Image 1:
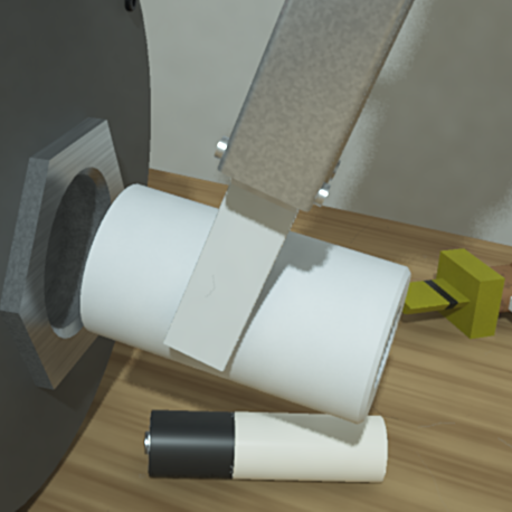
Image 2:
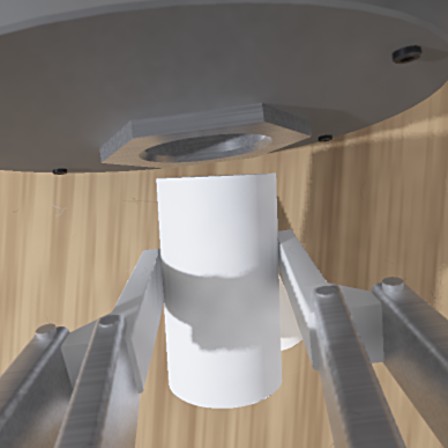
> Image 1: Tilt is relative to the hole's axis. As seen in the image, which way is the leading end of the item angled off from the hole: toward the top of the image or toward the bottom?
top

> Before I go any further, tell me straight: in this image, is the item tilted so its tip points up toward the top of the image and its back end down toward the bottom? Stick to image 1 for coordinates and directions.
Yes

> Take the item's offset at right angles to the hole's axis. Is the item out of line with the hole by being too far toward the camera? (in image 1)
No
